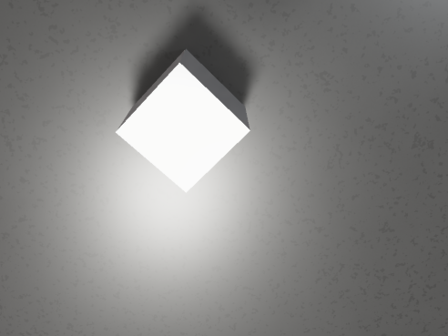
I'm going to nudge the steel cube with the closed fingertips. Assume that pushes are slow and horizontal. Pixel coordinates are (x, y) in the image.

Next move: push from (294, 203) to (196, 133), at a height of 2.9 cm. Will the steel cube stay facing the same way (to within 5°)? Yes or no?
Yes
